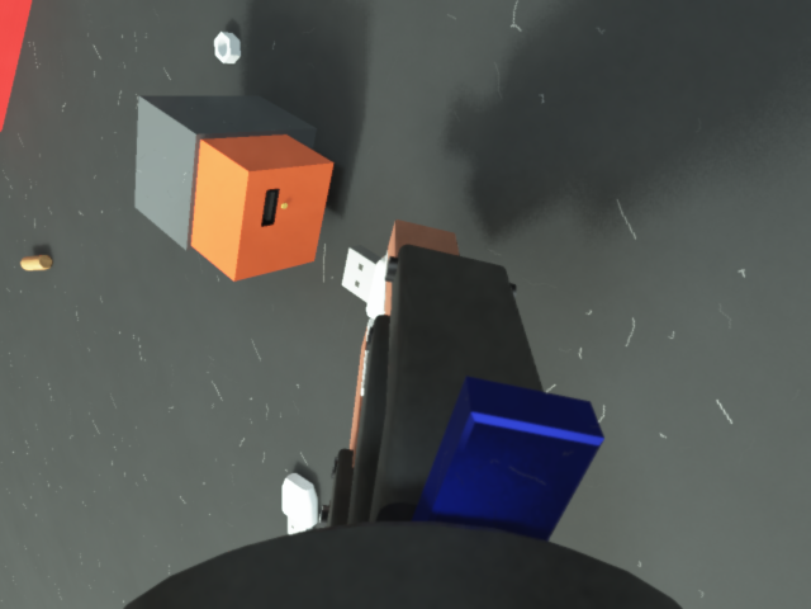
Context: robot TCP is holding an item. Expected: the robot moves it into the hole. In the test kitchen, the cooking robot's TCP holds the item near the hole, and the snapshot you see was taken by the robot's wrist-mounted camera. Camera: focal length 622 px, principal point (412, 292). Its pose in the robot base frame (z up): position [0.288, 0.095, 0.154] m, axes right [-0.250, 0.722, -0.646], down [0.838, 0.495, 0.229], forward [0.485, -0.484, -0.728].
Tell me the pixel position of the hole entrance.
(270, 207)

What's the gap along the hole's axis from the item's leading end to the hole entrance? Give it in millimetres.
37 mm

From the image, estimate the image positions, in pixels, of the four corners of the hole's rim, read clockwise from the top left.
(266, 189), (280, 187), (274, 224), (260, 227)

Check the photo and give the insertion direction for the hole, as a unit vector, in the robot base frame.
[0.00, -1.00, 0.00]

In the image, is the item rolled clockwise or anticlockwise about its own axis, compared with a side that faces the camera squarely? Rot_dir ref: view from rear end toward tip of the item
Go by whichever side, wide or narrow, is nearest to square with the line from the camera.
anticlockwise

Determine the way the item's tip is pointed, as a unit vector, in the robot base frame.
[0.04, -1.00, -0.02]

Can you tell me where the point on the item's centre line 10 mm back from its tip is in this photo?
(375, 281)

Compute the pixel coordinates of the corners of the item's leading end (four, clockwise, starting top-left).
(348, 247), (360, 244), (353, 281), (341, 285)

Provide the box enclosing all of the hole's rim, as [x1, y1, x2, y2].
[260, 187, 280, 227]

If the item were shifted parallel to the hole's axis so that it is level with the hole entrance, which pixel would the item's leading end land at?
(269, 207)

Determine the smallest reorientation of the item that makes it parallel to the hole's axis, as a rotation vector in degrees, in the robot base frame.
[-1, 0, -2]

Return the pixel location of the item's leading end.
(351, 264)

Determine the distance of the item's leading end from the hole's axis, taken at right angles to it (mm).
0
